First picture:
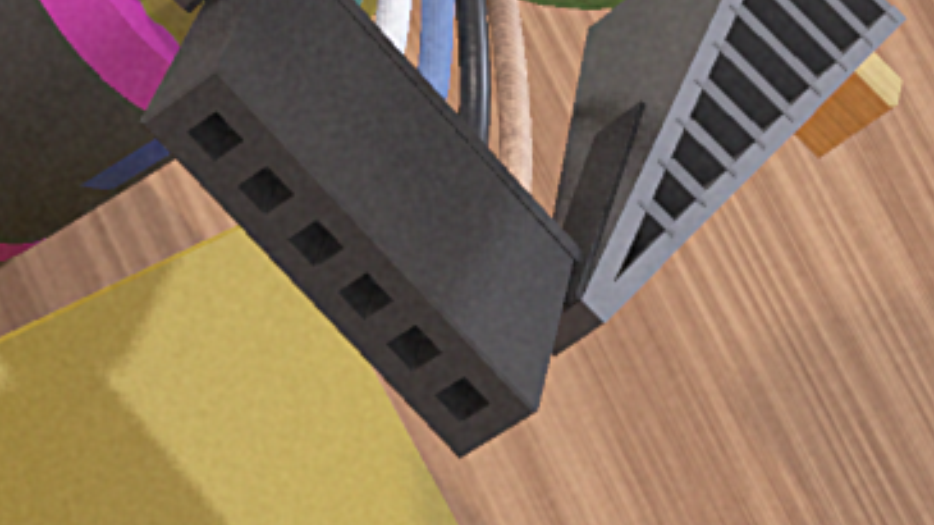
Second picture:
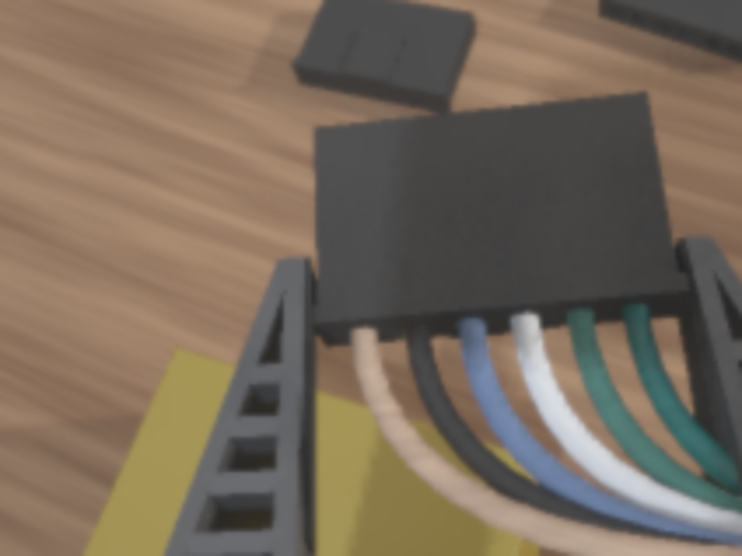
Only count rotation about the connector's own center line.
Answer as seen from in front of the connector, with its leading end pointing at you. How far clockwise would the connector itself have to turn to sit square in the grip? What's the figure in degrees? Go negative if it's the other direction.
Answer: -5
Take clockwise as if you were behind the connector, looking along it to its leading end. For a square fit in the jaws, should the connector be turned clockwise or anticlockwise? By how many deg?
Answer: Clockwise, 5°
